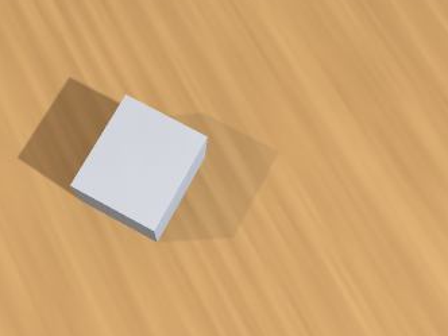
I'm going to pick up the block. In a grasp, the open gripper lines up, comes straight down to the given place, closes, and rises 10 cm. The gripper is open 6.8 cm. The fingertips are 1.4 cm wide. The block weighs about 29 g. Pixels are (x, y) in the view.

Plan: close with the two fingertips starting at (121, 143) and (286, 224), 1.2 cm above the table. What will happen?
A finger hits the block on the way in.
